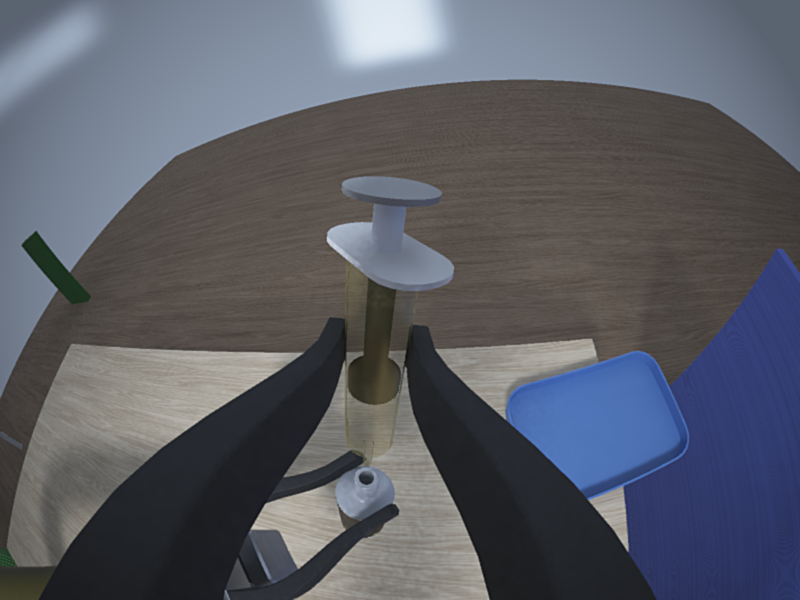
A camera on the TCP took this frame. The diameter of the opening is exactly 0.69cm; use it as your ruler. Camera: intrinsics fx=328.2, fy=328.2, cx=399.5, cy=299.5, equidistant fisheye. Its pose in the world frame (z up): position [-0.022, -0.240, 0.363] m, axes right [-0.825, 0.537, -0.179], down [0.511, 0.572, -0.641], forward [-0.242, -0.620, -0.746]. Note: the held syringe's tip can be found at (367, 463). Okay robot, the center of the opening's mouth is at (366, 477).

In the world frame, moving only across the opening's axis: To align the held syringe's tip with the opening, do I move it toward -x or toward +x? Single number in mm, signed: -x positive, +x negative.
-2.6

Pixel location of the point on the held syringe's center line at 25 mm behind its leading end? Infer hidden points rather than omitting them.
(369, 432)

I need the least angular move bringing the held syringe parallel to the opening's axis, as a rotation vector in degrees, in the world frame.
[-7, 4, -2]

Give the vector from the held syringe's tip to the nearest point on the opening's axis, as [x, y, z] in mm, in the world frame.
[2.6, 4.3, 0.8]

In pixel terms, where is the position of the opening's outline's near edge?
(365, 484)

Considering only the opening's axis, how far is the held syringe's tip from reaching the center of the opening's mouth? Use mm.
5.1 mm

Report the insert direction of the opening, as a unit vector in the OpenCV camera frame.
[-0.11, 0.76, 0.64]

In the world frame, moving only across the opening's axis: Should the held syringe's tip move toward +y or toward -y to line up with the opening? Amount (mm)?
+y, 4.3 mm

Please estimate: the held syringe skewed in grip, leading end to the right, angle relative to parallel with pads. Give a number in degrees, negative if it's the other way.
0

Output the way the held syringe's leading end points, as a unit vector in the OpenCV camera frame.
[-0.11, 0.84, 0.53]

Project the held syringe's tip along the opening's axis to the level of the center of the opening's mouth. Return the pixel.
(366, 467)

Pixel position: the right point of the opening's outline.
(374, 478)

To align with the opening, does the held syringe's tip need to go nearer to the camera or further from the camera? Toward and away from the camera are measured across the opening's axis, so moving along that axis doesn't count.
nearer

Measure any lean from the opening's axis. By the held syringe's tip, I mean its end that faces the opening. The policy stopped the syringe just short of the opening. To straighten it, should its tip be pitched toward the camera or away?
Its tip should be pitched away from the camera.

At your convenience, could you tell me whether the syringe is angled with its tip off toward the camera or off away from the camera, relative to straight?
Toward
